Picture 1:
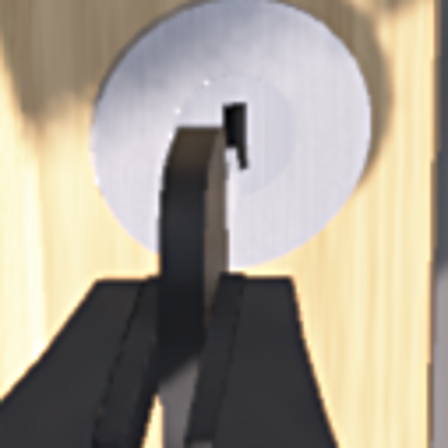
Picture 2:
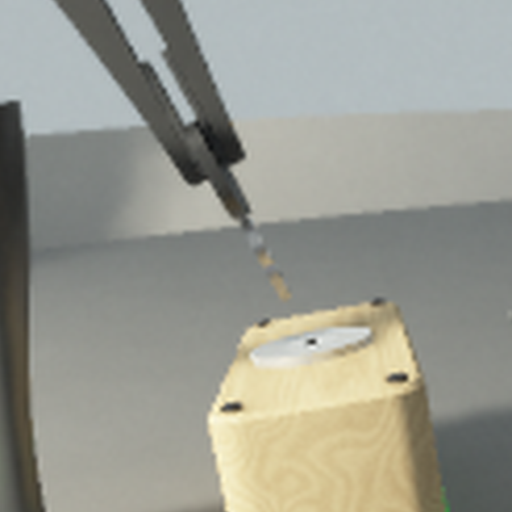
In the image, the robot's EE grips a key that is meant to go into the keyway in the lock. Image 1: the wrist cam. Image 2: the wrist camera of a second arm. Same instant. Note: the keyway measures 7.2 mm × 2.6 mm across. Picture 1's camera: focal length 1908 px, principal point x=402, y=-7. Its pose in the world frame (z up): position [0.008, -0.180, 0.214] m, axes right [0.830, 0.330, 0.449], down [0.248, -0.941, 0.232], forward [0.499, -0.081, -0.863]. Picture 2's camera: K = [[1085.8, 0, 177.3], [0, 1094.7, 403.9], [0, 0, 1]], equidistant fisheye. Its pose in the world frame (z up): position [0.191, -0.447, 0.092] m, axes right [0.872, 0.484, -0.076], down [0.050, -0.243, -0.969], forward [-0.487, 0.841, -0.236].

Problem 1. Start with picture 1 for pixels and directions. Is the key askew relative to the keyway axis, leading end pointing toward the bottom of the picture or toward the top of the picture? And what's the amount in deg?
5 degrees down

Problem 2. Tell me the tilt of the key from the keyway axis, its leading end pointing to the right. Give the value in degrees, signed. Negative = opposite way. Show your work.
Leading end at x=225, y=176
30 mm back along its center line: x=200, y=279
If it were straight, that would be at x=313, y=300
The difference has a component of 108.8 px to the left
At about 12.24 px/mm, that's 108.8 / 12.24 = 8.9 mm
Its tail end leans asin(8.9 / 30) = 17° that way, so its leading end points to the right
Answer: 17
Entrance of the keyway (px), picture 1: x=234, y=136
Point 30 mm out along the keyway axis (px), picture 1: x=318, y=245
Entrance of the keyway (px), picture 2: x=311, y=341
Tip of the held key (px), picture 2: x=287, y=299
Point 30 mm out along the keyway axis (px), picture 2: x=286, y=215
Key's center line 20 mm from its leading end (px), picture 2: x=246, y=223
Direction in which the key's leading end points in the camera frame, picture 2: [0.48, 0.88, 0.07]
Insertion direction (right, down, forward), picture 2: [0.21, 0.95, 0.21]
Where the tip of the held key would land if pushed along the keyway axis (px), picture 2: x=296, y=344
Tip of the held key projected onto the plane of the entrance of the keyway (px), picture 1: x=199, y=141

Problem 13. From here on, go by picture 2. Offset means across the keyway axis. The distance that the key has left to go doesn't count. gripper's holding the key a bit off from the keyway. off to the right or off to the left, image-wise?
to the left

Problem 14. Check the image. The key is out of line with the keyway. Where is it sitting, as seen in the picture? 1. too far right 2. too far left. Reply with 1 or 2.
2
